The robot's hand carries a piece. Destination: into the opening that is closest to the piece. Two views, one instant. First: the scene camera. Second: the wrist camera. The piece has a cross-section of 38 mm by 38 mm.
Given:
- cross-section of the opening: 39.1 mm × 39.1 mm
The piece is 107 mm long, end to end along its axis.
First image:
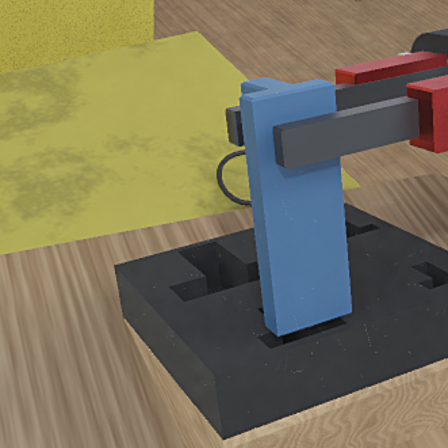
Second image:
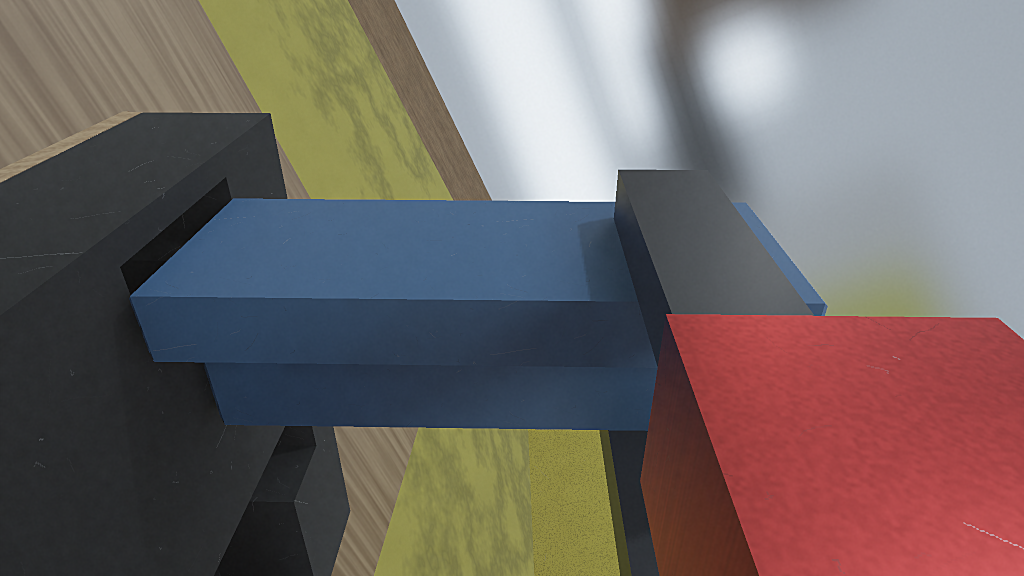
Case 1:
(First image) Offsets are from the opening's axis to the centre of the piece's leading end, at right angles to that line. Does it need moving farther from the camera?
No.

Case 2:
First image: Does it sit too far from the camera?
Yes.

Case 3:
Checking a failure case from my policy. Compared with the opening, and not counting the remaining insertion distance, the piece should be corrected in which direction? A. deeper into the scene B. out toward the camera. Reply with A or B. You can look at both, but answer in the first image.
B

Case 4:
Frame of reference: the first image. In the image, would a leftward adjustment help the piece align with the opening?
Yes

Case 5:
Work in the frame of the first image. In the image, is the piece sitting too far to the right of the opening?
Yes

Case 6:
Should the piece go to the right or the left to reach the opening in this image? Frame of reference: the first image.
The left
